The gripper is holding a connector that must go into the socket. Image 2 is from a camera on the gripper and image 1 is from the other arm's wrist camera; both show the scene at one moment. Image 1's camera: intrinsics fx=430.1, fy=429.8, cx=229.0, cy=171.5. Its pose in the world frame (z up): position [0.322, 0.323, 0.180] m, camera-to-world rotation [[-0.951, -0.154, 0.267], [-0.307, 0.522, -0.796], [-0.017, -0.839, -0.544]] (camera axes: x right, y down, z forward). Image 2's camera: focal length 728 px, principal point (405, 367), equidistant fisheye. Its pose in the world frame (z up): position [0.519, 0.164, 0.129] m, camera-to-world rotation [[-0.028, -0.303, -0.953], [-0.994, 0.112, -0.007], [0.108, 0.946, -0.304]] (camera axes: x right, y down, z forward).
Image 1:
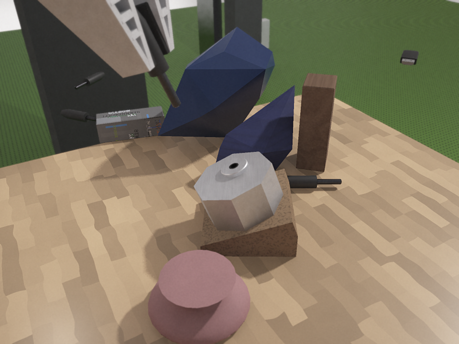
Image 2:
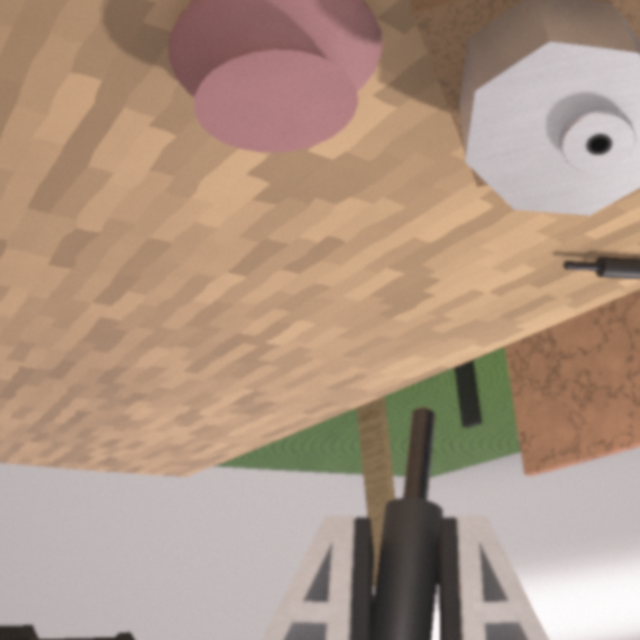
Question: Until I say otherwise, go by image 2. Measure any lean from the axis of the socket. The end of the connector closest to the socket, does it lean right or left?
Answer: It leans right.
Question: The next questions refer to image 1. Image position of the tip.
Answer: (177, 105)
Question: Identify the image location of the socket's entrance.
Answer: (233, 165)
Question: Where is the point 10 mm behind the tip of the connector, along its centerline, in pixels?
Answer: (167, 87)
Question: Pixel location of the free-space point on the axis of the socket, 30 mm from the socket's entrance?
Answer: (215, 123)
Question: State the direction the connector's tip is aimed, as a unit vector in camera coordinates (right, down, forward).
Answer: [0.36, 0.73, 0.58]
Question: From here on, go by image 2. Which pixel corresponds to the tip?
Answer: (424, 411)
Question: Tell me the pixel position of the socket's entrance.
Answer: (599, 144)
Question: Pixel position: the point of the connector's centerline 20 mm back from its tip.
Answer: (413, 521)
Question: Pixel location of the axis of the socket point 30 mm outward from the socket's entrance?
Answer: (628, 239)
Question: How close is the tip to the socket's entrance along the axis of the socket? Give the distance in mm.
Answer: 62.1 mm
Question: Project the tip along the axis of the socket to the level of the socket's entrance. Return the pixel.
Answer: (419, 174)
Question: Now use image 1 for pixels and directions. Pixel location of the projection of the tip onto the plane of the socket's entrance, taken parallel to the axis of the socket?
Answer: (225, 208)
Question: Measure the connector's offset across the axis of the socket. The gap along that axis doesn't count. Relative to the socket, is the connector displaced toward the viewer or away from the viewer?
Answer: Toward the viewer
